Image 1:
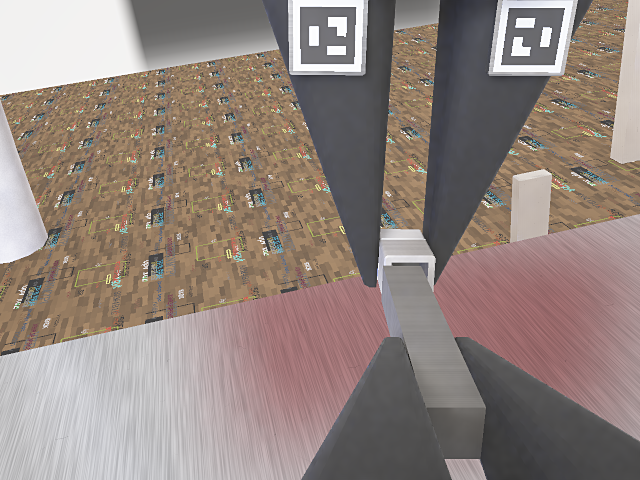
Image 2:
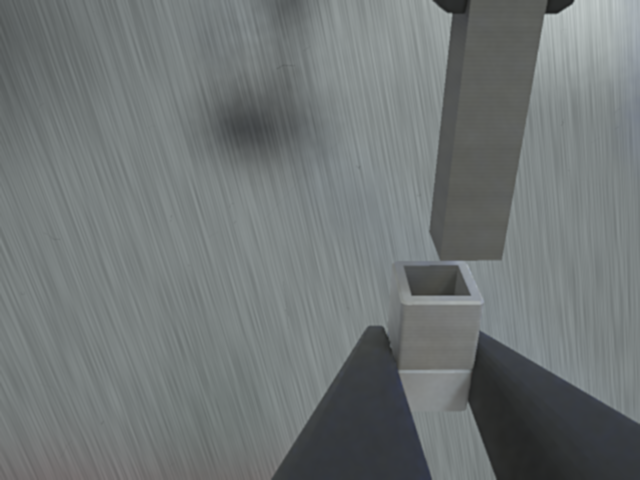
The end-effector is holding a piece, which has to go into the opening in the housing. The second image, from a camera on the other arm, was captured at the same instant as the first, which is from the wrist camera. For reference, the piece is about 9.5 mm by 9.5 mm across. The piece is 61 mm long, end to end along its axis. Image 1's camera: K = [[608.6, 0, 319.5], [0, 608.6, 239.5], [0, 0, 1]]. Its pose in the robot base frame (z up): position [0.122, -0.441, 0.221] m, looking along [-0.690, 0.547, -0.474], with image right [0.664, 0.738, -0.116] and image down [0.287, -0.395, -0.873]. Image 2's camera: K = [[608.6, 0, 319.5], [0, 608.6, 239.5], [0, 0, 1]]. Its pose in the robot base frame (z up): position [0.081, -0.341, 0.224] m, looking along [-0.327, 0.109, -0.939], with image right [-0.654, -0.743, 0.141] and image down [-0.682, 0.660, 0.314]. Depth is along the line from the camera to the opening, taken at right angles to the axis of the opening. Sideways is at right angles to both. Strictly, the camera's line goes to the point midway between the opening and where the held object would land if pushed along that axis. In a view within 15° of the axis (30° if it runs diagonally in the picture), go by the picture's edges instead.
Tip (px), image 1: [401, 283]
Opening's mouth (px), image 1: [409, 279]
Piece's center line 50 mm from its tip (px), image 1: [439, 394]
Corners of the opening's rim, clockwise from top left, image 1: [391, 262], [428, 262], [426, 296], [389, 296]
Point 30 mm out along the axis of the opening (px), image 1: [429, 332]
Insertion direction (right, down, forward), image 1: [-0.01, -0.32, 0.95]
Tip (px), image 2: [463, 245]
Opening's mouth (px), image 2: [435, 280]
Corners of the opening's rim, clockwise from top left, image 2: [403, 265], [458, 265], [471, 296], [411, 296]
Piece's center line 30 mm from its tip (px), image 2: [490, 53]
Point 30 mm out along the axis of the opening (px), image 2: [456, 105]
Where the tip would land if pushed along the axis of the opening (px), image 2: [458, 287]
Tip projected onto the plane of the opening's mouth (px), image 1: [397, 271]

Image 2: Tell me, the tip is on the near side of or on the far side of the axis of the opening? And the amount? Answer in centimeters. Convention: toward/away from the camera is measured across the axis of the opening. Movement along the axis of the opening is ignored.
Near side, 0.14 cm

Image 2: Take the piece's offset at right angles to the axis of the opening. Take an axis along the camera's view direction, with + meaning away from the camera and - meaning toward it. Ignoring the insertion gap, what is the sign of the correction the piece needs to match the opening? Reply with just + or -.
+

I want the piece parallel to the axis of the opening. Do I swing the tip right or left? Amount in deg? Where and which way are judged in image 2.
0 degrees

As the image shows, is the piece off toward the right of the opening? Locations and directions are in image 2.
Yes

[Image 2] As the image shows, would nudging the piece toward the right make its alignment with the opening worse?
Yes

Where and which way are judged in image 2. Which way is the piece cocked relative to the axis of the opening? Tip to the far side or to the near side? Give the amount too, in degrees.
0 degrees

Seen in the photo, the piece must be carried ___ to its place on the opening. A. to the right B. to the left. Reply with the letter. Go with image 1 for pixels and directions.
A

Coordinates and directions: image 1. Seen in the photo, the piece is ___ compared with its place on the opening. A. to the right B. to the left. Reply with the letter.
B
